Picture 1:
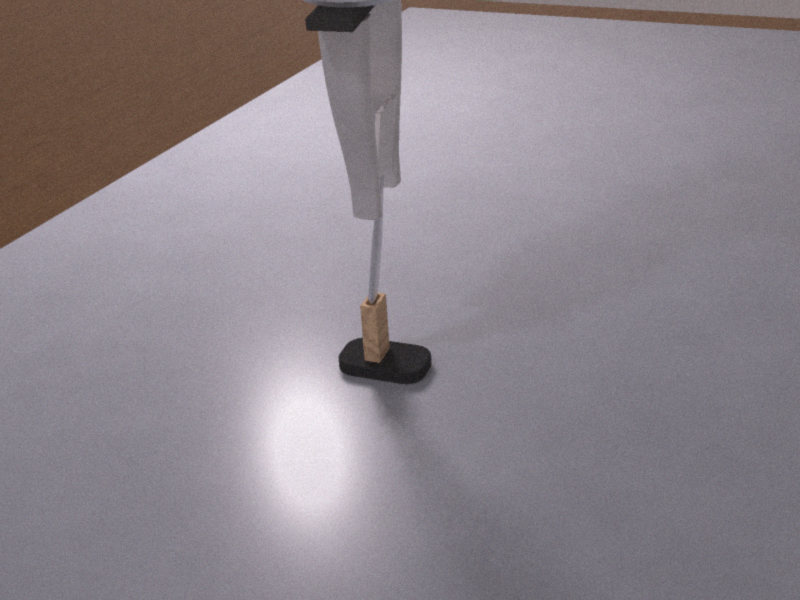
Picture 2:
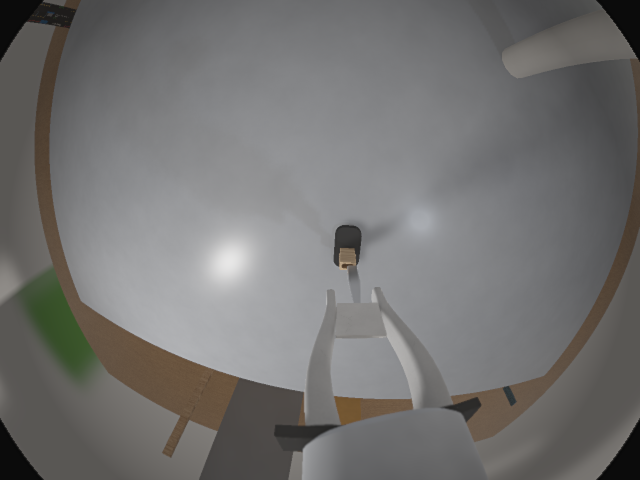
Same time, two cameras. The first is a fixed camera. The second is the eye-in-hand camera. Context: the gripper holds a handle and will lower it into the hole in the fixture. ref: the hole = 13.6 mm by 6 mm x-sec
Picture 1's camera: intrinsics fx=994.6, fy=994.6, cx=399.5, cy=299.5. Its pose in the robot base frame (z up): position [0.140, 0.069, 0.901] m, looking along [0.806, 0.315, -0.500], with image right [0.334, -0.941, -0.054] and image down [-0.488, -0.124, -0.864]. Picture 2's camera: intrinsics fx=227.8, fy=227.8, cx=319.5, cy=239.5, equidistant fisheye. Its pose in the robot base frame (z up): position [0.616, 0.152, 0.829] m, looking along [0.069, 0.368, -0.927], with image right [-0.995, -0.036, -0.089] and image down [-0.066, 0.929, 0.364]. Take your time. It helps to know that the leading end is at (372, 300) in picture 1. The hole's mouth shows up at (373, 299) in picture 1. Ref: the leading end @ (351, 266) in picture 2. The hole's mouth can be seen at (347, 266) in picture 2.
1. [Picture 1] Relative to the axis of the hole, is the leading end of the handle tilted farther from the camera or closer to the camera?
farther
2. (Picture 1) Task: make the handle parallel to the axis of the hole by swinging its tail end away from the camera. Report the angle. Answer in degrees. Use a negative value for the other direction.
3
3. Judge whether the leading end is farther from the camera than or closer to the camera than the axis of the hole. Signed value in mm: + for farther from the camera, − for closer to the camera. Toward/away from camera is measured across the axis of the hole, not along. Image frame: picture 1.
-4.6
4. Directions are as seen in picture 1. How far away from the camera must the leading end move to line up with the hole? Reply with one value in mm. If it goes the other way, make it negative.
4.6
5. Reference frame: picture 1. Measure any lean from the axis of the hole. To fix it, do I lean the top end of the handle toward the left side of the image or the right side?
Left side
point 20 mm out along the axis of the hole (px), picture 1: (370, 269)
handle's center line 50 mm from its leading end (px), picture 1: (378, 223)
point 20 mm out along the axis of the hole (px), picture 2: (348, 275)
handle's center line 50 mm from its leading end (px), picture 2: (354, 286)
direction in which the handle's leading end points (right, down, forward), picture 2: [0.08, -0.24, 0.97]
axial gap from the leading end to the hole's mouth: 2.1 mm
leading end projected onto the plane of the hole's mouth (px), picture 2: (351, 265)
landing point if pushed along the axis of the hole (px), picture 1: (373, 303)
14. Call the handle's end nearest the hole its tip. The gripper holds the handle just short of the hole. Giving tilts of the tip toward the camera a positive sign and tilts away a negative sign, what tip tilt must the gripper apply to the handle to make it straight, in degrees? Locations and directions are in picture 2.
+8°
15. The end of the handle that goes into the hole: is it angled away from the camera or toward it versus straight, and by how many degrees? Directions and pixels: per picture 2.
Away from the camera, 8°
